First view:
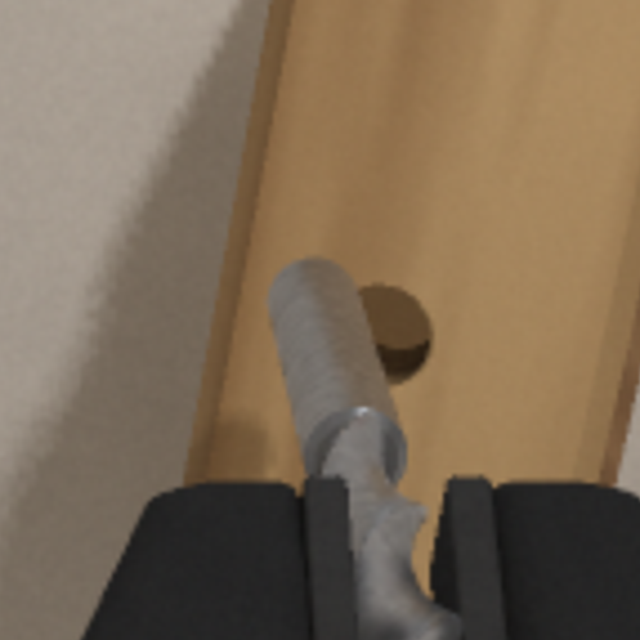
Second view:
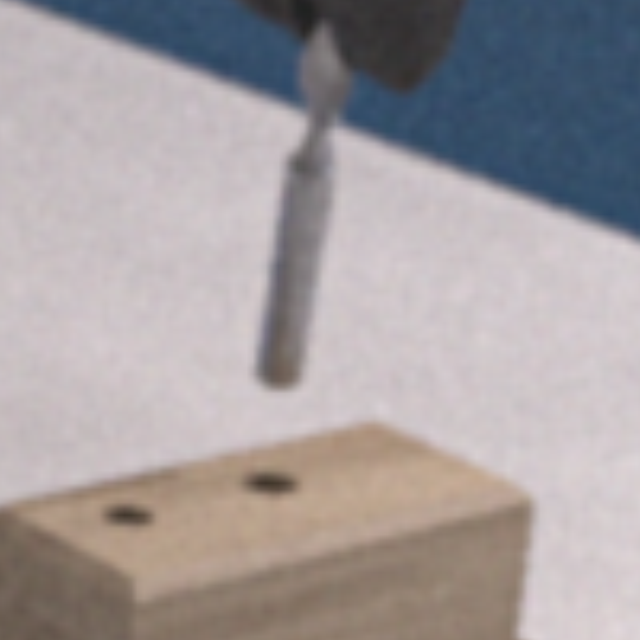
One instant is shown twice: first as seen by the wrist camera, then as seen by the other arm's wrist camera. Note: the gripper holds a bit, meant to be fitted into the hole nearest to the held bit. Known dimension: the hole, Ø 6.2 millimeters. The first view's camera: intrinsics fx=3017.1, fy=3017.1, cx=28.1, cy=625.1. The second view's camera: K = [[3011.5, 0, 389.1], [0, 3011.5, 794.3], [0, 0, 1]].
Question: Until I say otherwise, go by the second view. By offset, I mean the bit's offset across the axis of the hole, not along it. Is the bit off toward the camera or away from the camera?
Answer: away from the camera

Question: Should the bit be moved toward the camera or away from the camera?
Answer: toward the camera

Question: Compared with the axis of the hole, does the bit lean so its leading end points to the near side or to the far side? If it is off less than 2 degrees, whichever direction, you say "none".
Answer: Far side

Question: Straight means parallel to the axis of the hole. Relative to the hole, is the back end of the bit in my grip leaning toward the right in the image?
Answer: Yes

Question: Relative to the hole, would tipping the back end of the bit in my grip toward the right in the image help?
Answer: No

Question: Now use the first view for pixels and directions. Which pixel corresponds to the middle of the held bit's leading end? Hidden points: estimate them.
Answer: [311, 298]

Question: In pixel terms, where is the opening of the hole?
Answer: [379, 339]

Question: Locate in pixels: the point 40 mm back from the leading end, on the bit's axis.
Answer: [387, 570]

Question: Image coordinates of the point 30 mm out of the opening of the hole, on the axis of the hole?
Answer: [323, 437]

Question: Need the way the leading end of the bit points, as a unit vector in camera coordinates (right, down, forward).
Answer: [0.00, -0.41, 0.91]

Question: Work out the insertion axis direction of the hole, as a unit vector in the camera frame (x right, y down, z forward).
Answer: [0.21, -0.26, 0.94]

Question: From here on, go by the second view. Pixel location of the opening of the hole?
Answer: [269, 482]

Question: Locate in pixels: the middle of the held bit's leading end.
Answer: [277, 379]

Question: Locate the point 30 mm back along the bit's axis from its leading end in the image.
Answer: [318, 123]

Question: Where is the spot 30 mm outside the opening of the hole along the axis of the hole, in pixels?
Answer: [292, 201]

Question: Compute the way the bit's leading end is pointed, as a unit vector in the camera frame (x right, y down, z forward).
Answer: [-0.16, 0.75, 0.65]

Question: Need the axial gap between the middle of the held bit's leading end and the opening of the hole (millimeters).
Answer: 9.6 mm

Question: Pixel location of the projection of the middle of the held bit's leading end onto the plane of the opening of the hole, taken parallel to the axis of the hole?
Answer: [270, 466]

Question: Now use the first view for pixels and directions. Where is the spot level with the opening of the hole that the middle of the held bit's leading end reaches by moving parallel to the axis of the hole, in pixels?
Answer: [330, 273]
